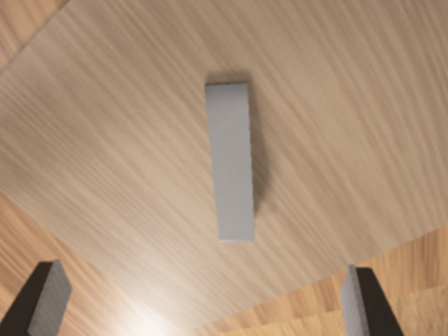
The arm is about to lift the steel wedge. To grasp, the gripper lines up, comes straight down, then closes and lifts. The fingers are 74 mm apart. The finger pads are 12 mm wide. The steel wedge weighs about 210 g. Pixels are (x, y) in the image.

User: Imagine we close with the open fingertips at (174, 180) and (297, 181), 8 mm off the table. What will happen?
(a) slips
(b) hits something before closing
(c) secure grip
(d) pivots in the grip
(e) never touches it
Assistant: c
